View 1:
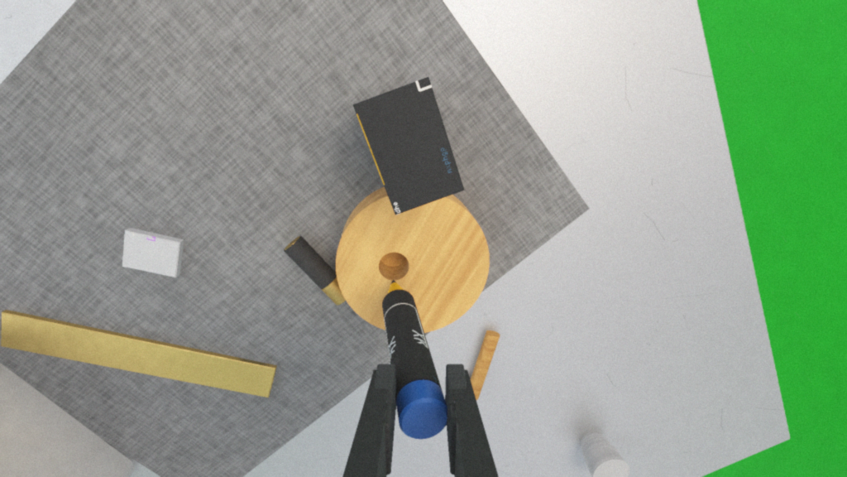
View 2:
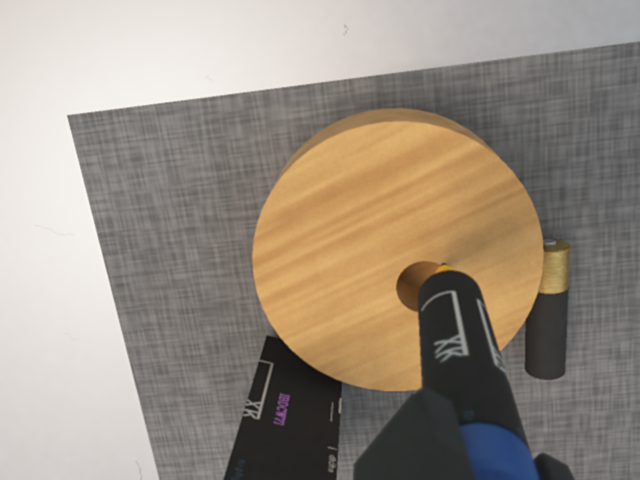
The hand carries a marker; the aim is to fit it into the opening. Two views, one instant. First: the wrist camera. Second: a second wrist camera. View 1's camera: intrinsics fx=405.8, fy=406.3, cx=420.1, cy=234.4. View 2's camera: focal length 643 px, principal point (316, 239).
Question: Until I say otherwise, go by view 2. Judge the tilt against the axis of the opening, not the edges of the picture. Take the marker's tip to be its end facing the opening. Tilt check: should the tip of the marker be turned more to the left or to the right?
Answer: left

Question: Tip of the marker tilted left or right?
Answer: Right

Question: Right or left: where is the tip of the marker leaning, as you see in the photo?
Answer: right

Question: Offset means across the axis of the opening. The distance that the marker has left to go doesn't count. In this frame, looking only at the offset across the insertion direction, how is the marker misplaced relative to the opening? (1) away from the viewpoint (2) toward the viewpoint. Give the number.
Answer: 2

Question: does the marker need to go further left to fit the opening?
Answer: yes

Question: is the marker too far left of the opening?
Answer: no

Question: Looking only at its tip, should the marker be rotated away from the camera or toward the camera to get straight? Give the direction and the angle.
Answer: Toward the camera, 3°

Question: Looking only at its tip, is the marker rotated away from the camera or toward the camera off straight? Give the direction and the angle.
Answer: Away from the camera, 3°
